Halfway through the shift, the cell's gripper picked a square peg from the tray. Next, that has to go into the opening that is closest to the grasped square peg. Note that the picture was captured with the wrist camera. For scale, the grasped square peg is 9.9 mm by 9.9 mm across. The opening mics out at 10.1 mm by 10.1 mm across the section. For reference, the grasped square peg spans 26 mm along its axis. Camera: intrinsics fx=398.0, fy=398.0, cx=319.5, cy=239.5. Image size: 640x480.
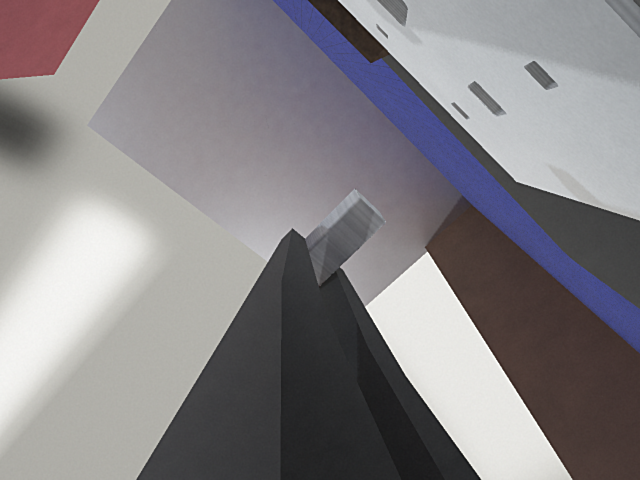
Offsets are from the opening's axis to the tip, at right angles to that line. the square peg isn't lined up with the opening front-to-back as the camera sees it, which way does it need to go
forward, toward the camera
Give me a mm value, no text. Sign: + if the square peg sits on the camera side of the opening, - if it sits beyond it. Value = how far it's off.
-2.4
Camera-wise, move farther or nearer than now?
Nearer
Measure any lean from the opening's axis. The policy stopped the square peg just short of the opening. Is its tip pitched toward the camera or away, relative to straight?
Its tip is pitched away from the camera.
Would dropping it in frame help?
Yes
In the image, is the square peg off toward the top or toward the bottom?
Top
